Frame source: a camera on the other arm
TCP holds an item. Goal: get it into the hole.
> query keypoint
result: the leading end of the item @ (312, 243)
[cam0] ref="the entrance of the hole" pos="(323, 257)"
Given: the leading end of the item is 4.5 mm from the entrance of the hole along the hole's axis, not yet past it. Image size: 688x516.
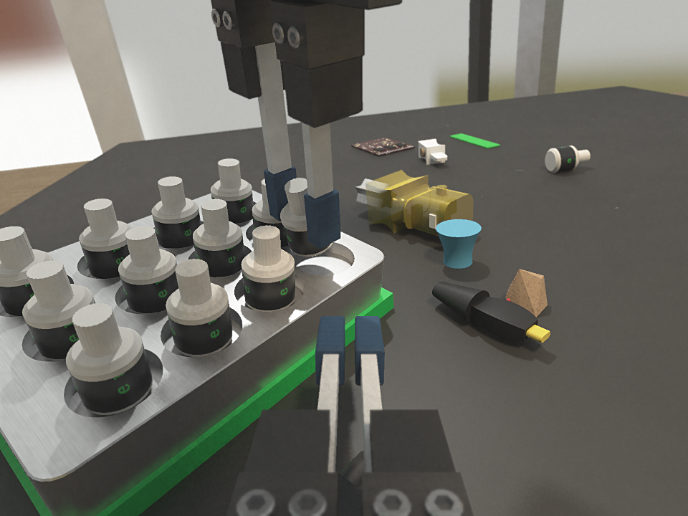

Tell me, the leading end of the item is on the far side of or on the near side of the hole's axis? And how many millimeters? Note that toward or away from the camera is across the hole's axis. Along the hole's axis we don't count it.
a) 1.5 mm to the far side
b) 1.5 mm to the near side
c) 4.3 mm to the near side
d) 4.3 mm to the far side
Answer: d

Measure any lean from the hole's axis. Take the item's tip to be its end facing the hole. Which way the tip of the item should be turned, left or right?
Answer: It should be turned to the left.

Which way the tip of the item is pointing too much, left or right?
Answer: It points too much to the right.

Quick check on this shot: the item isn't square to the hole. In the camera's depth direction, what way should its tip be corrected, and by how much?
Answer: Toward the camera, 10°

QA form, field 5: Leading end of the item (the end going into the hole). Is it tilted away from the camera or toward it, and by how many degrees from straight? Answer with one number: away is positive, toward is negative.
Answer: 10°

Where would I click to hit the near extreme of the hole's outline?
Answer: (323, 275)

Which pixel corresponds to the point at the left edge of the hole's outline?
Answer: (292, 257)

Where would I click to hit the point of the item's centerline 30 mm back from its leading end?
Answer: (298, 191)

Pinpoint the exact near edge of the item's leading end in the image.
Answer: (312, 256)

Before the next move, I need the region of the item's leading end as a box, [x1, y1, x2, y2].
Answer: [294, 231, 330, 256]

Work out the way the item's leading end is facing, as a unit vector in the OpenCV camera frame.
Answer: [0.13, 0.71, 0.69]

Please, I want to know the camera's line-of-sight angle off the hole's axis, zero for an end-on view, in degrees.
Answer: 56 degrees

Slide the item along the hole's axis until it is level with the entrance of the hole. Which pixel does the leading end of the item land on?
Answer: (312, 252)

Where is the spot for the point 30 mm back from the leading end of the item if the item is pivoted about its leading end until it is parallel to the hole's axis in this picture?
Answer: (312, 183)
